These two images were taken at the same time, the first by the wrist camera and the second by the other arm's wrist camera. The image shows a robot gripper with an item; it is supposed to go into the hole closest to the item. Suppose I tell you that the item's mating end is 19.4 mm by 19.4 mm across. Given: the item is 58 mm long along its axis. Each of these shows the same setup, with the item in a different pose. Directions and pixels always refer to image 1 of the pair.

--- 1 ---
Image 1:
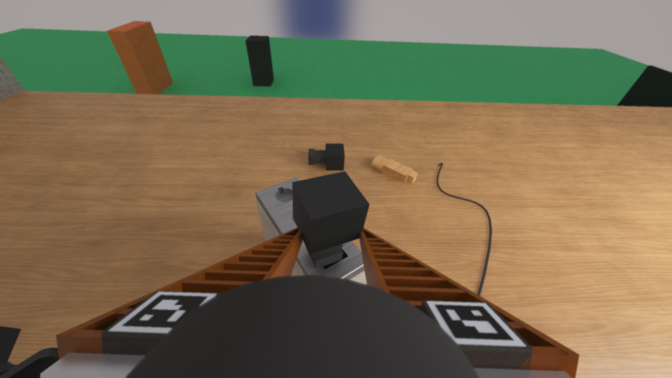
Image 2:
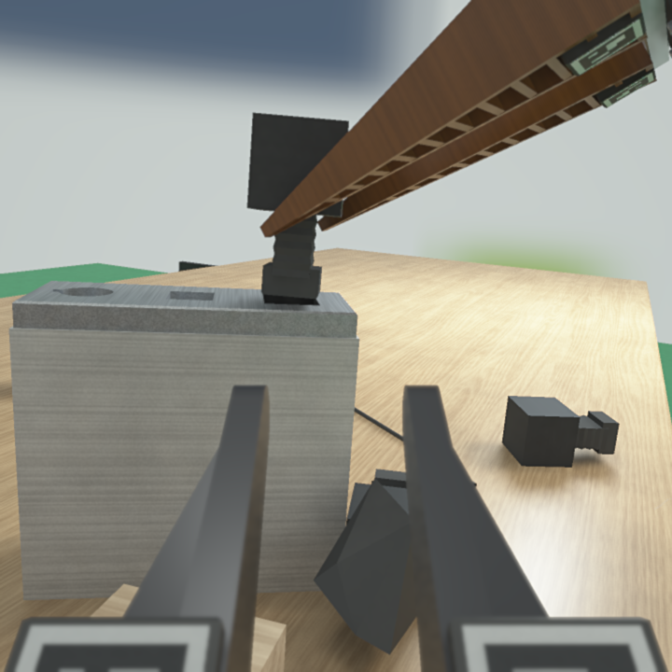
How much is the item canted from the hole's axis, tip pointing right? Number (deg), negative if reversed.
-4
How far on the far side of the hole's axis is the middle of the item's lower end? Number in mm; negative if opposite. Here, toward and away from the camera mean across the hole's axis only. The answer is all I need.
-2.8
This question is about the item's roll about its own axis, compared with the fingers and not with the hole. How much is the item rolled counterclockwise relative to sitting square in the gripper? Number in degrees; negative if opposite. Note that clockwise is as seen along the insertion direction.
+26
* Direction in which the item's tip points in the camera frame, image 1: [-0.10, 0.75, 0.66]
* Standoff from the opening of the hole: 3.1 mm

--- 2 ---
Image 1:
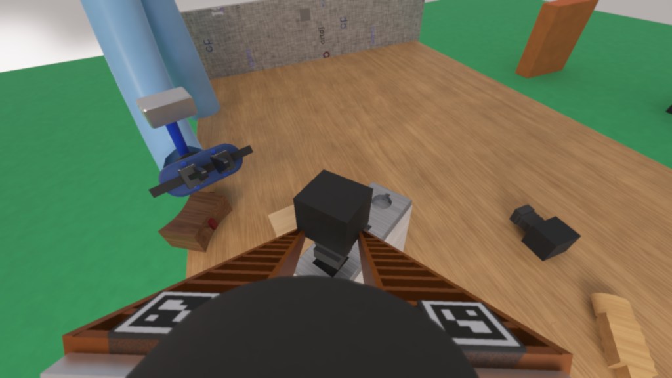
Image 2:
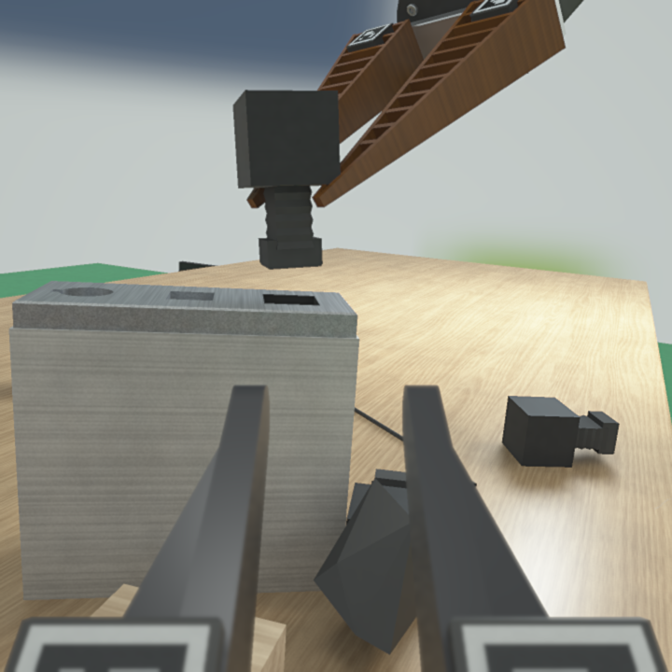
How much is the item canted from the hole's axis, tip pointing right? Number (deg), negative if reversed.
-5
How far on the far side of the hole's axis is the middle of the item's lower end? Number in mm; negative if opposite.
-2.1
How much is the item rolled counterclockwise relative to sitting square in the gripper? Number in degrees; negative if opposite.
-29
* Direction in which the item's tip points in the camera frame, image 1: [-0.02, 0.74, 0.67]
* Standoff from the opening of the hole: 11.9 mm
